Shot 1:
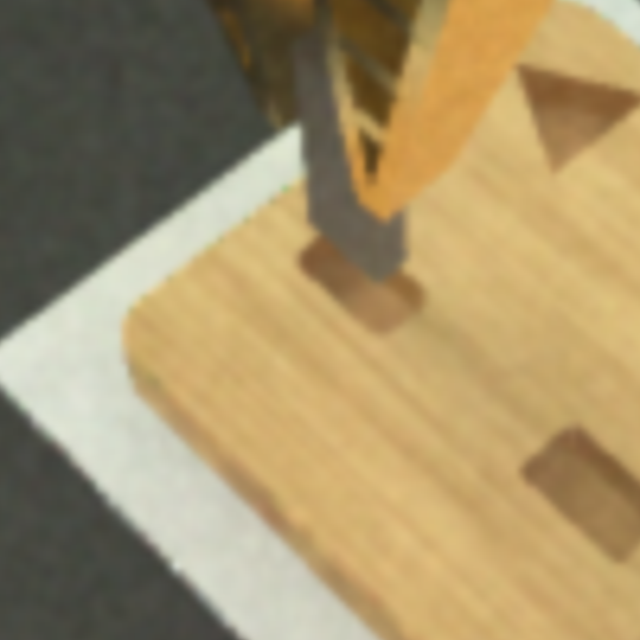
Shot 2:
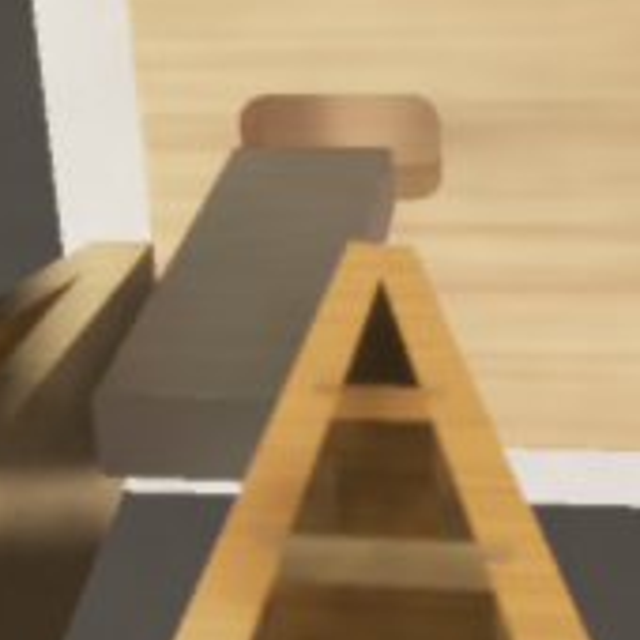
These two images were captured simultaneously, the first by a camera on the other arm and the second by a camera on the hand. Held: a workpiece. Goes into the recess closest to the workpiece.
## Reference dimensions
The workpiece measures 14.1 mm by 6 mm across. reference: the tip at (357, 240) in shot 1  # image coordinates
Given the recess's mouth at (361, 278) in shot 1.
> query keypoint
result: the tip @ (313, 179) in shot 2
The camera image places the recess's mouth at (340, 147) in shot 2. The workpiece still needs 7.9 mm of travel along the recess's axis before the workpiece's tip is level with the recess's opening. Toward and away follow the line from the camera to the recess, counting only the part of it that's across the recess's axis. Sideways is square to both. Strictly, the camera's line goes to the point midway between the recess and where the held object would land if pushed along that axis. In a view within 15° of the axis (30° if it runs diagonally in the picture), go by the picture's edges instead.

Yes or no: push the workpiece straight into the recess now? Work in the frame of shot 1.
Yes. It's lined up and straight, so guide it straight in.
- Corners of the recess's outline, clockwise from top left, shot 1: (288, 258), (343, 215), (435, 298), (379, 342)
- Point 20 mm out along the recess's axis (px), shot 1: (360, 196)
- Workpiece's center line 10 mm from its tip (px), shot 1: (355, 198)
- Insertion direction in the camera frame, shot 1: [0.00, 0.48, 0.88]
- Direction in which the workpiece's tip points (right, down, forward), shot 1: [0.02, 0.48, 0.88]
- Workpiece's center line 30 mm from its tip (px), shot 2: (234, 369)
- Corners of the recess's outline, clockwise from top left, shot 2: (236, 95), (438, 93), (443, 200), (245, 200)
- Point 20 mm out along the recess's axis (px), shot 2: (302, 246)
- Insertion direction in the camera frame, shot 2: [0.13, -0.27, 0.96]
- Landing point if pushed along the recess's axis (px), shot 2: (328, 143)
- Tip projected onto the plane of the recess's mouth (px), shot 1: (358, 271)
